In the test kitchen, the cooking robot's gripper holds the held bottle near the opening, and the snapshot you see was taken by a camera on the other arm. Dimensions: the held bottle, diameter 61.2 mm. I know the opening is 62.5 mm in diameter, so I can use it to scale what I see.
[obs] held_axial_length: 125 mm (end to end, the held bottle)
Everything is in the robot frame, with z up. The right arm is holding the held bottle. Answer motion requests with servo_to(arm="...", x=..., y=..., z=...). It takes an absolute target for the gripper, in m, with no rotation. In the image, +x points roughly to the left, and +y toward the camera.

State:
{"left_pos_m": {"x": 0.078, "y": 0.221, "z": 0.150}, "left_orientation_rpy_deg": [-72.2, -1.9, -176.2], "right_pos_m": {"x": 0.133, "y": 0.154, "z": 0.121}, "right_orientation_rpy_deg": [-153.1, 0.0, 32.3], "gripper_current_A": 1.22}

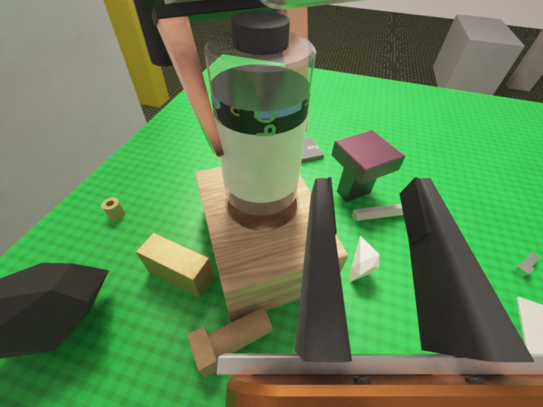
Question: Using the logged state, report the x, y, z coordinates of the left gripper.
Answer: {"x": 0.078, "y": 0.221, "z": 0.150}
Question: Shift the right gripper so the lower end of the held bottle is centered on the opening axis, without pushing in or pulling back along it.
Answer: servo_to(arm="right", x=0.132, y=0.154, z=0.121)
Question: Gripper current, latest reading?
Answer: 1.22 A
